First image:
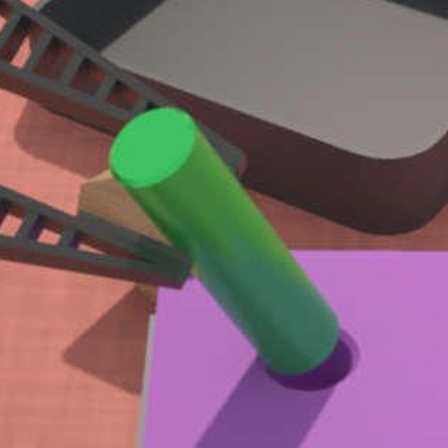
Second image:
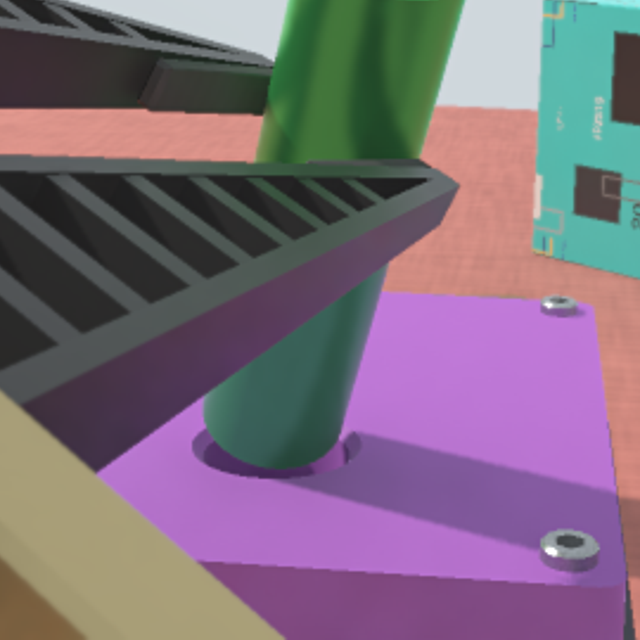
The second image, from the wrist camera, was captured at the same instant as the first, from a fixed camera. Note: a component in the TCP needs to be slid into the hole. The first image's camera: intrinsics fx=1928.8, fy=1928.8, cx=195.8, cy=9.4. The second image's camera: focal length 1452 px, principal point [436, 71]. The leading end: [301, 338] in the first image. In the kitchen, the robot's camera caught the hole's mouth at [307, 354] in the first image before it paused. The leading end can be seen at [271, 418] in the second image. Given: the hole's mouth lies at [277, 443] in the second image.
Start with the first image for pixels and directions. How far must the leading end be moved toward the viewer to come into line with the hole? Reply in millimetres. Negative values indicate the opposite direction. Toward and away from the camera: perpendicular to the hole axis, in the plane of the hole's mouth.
0.5
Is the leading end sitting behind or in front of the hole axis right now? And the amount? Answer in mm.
0.5 mm behind
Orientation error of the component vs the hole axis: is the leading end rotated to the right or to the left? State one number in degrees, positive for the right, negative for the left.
24
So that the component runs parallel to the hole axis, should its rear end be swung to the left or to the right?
Right
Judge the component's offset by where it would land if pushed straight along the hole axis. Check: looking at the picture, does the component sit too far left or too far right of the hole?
Too far left
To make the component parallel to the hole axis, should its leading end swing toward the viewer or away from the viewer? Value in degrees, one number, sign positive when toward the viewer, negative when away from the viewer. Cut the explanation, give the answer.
14
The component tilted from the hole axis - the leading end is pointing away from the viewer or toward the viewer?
Away
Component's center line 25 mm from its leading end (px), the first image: [245, 267]
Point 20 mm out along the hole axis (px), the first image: [307, 273]
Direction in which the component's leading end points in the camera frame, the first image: [0.44, 0.62, 0.65]
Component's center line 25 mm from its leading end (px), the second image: [312, 255]
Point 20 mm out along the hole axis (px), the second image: [280, 276]
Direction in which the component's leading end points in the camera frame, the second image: [-0.23, 0.82, 0.53]
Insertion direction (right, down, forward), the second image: [-0.03, 0.99, 0.13]
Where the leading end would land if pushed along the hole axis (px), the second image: [271, 447]
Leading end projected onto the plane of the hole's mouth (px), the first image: [301, 352]
